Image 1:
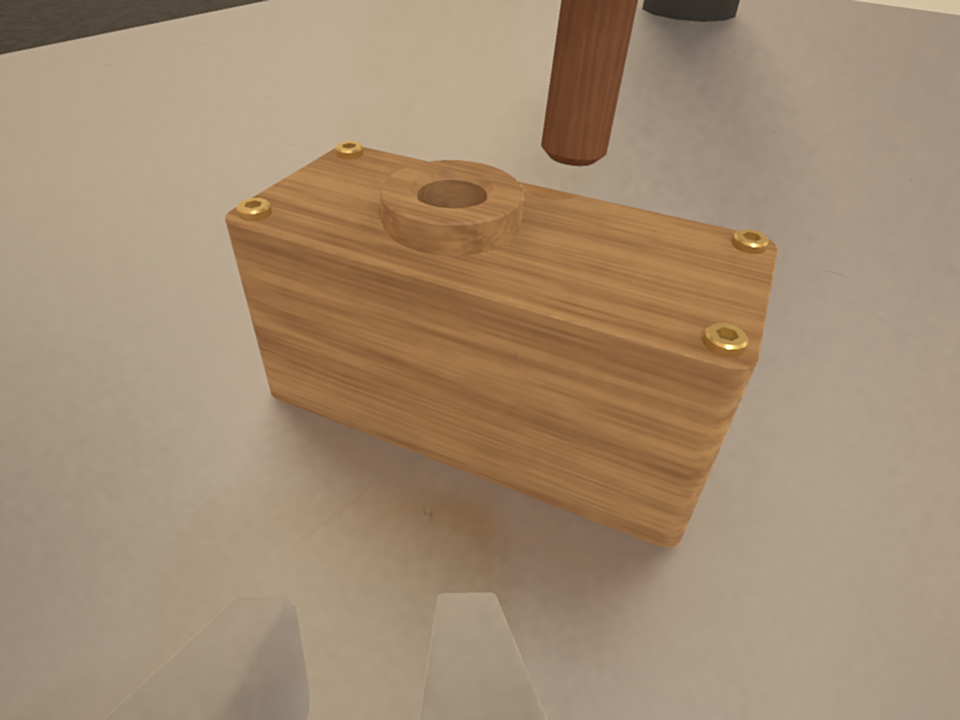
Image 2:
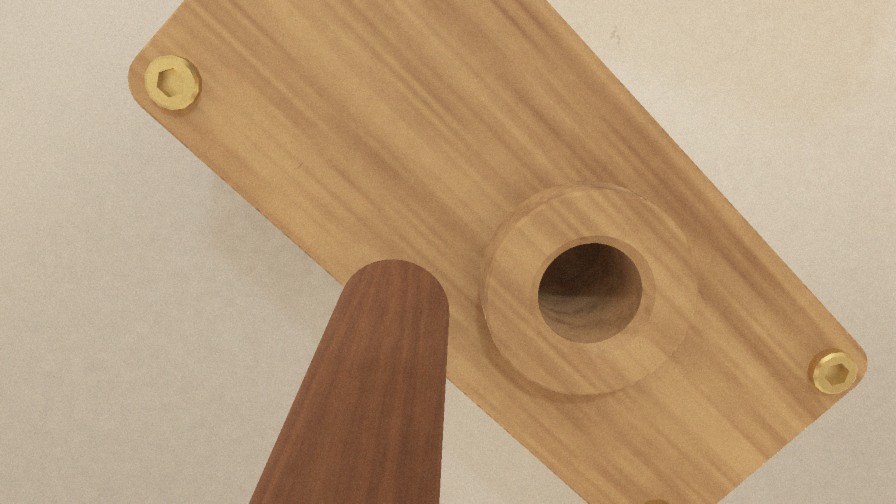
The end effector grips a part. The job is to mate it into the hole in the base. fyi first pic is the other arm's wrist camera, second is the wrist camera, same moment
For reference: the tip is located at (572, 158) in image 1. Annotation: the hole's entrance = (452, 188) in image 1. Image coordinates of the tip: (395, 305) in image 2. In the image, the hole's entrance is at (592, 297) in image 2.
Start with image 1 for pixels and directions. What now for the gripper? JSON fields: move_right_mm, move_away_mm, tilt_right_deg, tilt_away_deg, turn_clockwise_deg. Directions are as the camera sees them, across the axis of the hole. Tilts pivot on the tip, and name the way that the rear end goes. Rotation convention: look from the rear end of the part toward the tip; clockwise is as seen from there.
{"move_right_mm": -23.7, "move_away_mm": -9.9, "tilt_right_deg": -3, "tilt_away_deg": -5, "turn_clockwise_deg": 0}

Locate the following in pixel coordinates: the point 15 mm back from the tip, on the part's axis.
(585, 80)

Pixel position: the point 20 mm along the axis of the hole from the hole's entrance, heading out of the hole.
(452, 82)

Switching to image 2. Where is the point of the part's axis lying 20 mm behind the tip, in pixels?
(377, 382)

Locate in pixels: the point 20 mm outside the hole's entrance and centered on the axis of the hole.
(639, 358)

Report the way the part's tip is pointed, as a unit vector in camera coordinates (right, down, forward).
[0.02, -0.32, 0.95]

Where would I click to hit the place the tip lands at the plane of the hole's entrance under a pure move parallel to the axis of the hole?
(395, 296)

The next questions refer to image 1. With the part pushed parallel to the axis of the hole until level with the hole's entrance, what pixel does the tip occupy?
(569, 174)

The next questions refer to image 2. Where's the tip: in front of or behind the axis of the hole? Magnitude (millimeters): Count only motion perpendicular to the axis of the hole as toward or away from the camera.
9.3 mm in front
